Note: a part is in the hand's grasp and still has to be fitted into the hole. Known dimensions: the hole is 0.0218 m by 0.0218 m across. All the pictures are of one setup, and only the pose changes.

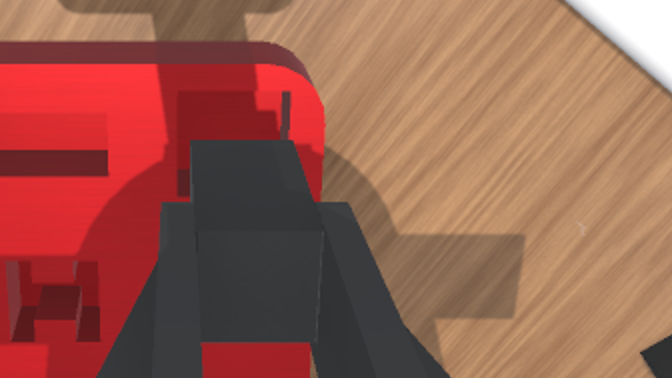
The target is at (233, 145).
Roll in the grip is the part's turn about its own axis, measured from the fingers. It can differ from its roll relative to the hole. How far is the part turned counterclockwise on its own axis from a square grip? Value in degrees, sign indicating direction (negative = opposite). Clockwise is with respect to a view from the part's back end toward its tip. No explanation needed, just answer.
0
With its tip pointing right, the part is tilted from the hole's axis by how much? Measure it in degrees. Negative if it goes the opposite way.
0
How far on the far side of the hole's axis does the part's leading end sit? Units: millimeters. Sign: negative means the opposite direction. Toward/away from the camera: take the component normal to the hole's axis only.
0.0

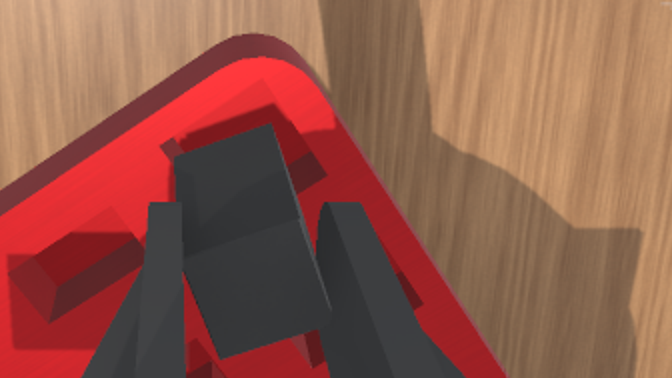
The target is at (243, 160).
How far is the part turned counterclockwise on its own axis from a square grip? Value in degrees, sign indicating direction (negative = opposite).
20
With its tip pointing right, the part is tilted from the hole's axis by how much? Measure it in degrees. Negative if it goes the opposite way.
-1
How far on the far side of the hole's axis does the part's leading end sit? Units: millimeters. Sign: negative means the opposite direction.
2.3

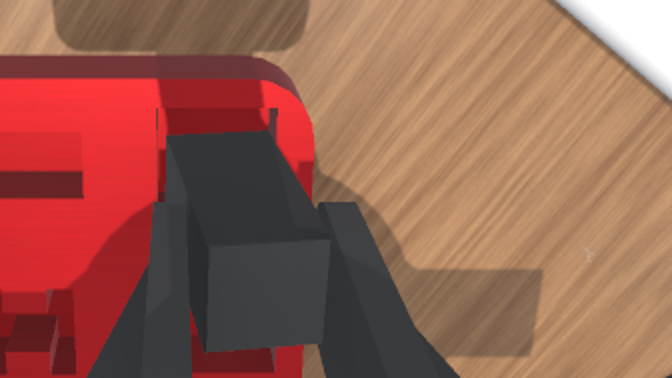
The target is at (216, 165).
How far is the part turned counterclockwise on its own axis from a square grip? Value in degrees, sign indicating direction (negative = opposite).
0
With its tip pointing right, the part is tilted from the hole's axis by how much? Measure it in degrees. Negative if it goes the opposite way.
-8
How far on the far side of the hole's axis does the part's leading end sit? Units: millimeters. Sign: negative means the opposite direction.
-0.8

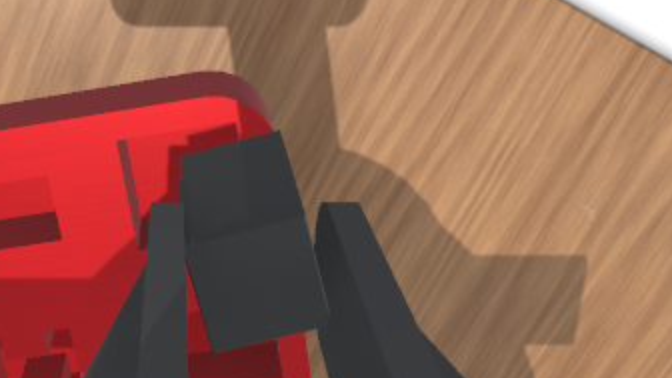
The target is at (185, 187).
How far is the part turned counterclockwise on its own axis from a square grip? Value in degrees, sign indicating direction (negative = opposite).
16
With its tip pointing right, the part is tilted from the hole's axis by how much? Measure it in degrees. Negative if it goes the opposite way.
0
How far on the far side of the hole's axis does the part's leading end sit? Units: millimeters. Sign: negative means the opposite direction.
-1.5

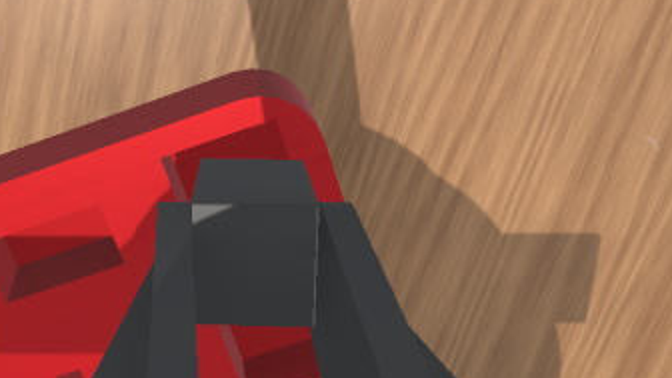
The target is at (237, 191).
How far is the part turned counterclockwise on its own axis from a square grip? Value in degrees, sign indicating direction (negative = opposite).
0
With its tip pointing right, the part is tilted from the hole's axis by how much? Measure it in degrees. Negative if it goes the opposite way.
2
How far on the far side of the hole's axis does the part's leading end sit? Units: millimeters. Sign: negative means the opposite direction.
1.0

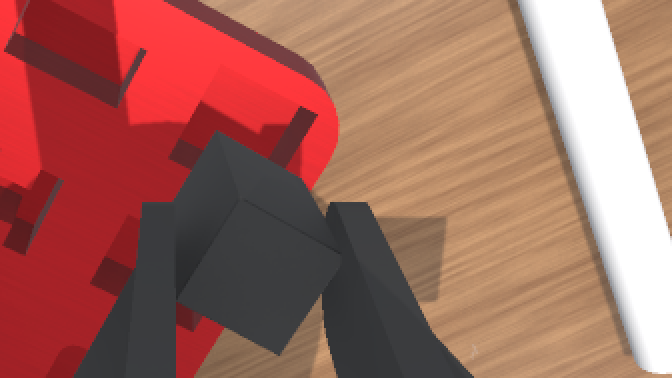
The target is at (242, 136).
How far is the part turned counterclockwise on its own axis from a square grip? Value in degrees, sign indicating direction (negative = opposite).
-30
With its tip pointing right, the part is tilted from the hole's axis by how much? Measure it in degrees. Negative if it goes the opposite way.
-3
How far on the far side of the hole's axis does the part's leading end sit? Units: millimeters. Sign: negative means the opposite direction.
1.9

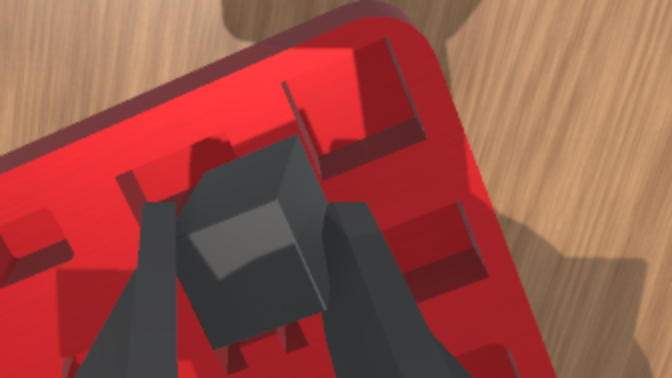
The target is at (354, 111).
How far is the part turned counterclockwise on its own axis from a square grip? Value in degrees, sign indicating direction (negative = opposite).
25
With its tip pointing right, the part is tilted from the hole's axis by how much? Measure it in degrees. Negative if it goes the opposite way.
6
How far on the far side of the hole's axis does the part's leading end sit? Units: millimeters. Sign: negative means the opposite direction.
5.8

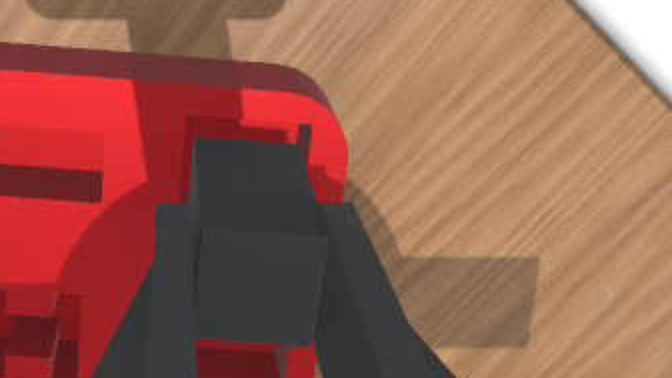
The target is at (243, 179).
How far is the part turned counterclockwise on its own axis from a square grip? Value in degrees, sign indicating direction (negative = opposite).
-5
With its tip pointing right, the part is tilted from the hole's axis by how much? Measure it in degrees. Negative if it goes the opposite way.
0
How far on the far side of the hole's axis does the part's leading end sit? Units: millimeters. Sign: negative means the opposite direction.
1.3
